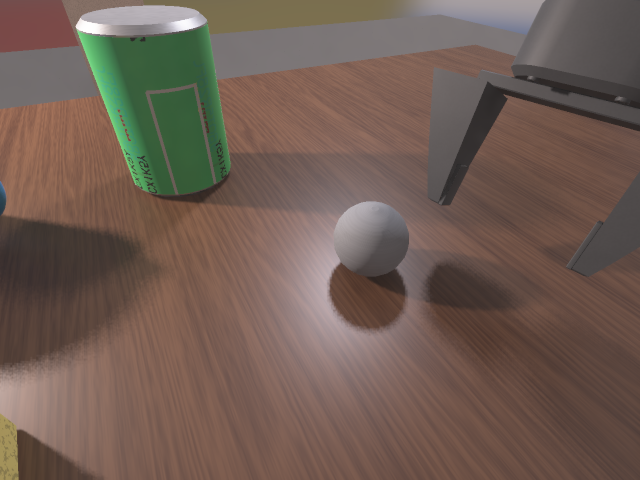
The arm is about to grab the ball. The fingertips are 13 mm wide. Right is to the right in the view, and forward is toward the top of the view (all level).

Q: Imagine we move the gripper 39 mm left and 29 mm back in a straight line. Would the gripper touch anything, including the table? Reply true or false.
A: true
